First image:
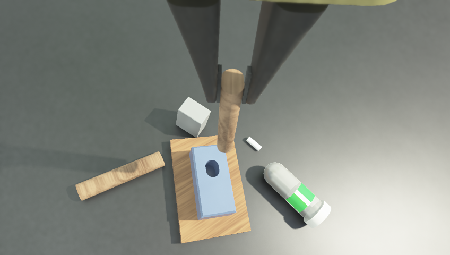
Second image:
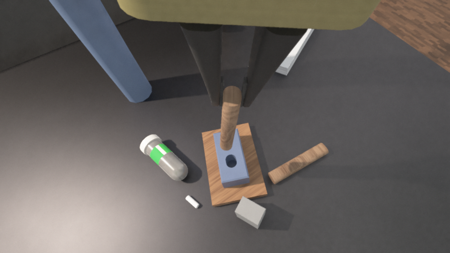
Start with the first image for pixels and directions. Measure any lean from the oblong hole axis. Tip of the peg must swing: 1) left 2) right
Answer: 1
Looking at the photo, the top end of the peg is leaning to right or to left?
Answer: left
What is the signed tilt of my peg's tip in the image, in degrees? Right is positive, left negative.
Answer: 9°
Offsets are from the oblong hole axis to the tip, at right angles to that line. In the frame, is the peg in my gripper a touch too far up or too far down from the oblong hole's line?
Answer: up
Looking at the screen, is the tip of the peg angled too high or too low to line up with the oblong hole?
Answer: Too low
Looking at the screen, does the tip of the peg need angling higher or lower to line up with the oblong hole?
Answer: Higher
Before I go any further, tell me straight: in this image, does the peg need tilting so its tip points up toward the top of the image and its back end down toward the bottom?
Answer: Yes
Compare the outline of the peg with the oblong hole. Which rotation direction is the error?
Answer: Clockwise
